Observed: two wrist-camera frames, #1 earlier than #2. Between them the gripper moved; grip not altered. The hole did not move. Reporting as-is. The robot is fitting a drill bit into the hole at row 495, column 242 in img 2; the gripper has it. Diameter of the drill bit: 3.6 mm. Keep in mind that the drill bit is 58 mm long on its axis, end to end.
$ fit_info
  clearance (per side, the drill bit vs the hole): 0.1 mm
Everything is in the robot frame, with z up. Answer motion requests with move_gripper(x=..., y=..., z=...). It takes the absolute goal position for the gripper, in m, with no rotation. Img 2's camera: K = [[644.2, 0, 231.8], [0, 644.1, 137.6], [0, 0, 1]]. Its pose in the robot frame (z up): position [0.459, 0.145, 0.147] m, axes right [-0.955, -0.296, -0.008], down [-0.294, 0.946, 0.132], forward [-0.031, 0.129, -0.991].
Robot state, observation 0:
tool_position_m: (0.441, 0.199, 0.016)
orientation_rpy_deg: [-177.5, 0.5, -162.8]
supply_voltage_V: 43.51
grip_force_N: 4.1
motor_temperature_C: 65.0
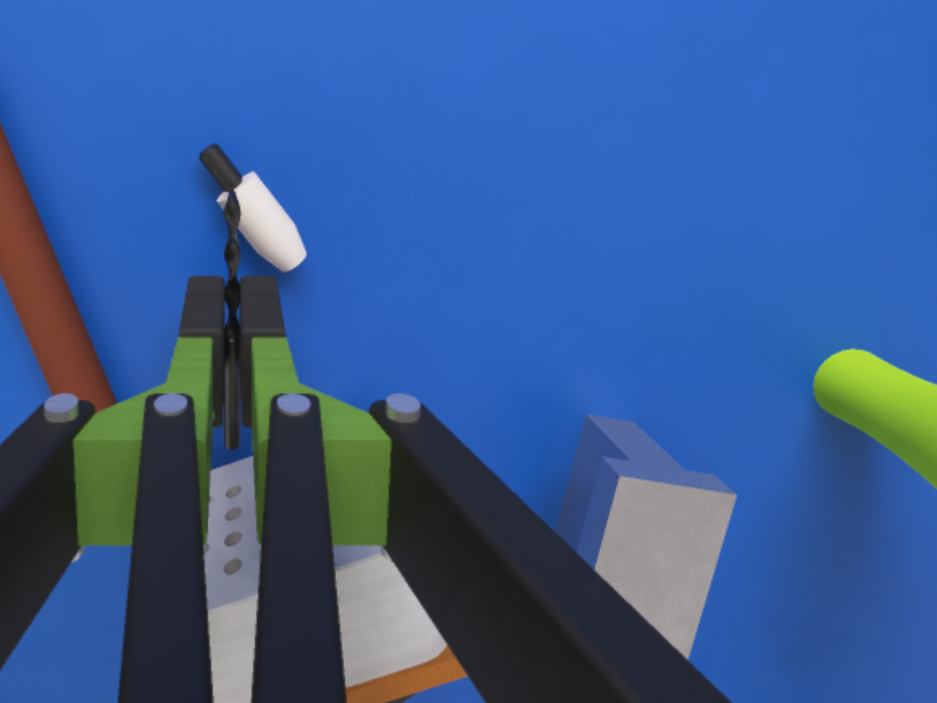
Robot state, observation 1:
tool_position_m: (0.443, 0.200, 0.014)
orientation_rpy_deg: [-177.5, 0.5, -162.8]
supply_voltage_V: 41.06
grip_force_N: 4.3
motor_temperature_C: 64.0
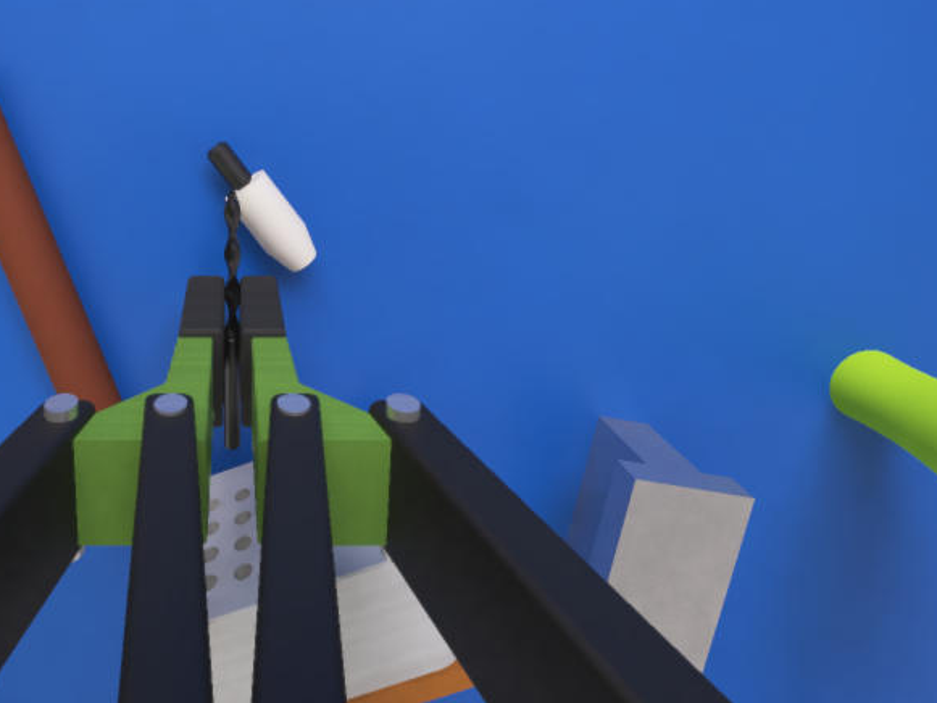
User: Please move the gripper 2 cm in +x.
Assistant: move_gripper(x=0.463, y=0.200, z=0.014)

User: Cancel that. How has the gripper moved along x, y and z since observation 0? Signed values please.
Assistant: (0.002, 0.001, -0.002)

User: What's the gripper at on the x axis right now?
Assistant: 0.443

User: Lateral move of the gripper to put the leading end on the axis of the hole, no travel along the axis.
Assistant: move_gripper(x=0.445, y=0.201, z=0.015)

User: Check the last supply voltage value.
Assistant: 41.06 V
